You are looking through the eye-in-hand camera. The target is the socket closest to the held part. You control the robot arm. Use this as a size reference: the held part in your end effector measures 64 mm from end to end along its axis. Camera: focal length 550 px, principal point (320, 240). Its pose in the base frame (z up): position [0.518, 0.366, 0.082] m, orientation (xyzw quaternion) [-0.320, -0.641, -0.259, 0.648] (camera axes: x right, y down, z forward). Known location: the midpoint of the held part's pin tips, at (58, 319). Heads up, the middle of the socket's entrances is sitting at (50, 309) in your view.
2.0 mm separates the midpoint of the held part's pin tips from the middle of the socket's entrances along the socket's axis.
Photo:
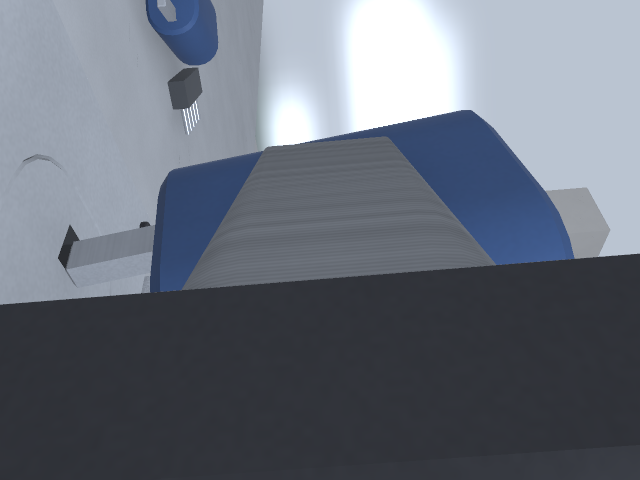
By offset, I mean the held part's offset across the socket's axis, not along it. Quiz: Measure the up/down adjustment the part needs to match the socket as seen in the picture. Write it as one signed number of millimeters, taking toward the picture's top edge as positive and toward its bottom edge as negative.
+1.4 mm

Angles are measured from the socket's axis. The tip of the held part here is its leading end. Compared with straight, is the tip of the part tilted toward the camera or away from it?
The tip is tilted 3° toward the camera.

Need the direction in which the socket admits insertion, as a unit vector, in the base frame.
[0.00, 0.00, -1.00]

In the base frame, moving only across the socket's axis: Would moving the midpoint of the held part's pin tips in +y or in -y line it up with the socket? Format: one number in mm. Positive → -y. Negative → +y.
-0.5

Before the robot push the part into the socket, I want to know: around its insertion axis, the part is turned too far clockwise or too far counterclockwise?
Too far clockwise

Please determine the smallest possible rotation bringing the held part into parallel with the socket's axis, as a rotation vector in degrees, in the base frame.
[-2, 8, 0]

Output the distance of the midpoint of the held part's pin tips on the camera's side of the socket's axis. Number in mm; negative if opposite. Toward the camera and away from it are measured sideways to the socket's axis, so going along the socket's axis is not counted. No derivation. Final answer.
1.6

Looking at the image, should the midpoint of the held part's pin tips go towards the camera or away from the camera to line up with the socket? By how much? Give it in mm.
away, 1.6 mm

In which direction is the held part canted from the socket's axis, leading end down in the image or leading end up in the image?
down
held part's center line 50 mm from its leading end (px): (410, 244)
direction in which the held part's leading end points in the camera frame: [-0.98, 0.21, -0.04]
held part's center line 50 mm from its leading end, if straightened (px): (421, 290)
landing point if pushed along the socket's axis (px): (44, 320)
